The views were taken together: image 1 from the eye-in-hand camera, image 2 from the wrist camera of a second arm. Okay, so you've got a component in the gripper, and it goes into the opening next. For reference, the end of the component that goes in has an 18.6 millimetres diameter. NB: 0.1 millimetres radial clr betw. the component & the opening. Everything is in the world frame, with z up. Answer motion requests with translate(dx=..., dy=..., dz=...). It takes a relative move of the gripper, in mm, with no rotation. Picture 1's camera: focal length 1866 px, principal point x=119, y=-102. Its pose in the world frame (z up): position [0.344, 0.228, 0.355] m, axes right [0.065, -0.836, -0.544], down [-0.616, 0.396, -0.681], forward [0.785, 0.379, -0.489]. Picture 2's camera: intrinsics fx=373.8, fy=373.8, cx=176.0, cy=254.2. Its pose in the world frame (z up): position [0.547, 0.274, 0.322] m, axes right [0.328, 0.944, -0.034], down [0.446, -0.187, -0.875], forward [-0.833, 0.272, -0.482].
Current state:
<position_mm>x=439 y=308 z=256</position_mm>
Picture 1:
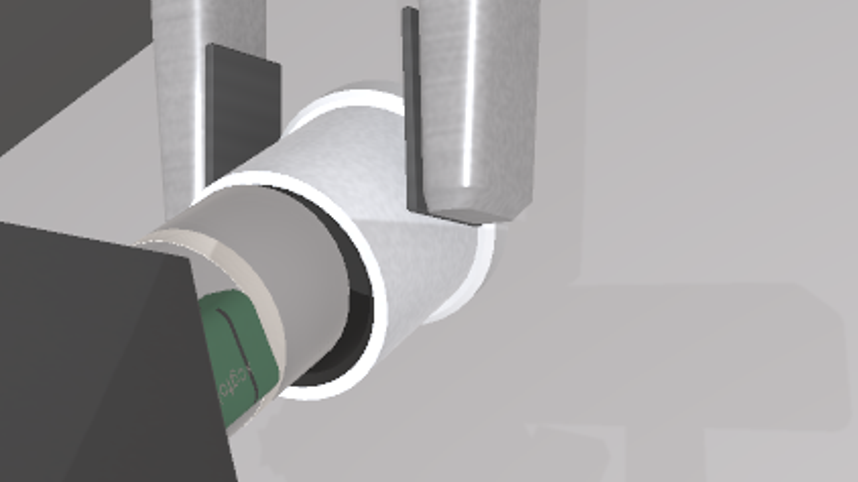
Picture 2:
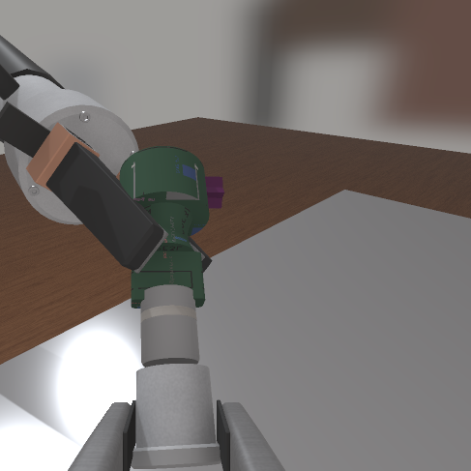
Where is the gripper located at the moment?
x=439 y=308 z=256
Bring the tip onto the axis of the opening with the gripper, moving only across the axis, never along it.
translate(dx=-1, dy=1, dz=-2)
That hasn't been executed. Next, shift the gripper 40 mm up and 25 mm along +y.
translate(dx=0, dy=25, dz=40)
